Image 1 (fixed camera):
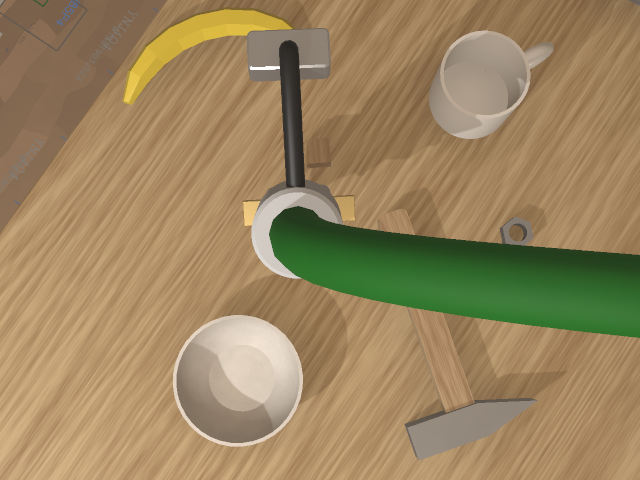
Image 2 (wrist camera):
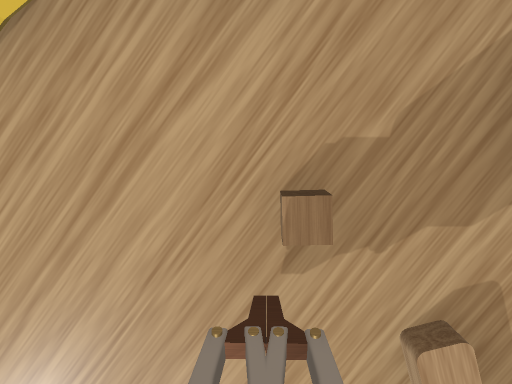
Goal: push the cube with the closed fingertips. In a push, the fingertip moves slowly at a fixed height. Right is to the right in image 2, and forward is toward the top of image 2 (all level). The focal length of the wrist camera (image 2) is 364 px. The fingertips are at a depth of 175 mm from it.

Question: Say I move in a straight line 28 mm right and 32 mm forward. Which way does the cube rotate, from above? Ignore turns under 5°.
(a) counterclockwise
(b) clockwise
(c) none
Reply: a

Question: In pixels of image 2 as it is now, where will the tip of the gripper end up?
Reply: [326, 238]

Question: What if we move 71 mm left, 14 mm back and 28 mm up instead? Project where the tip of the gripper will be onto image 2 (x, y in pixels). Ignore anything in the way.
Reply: [95, 360]
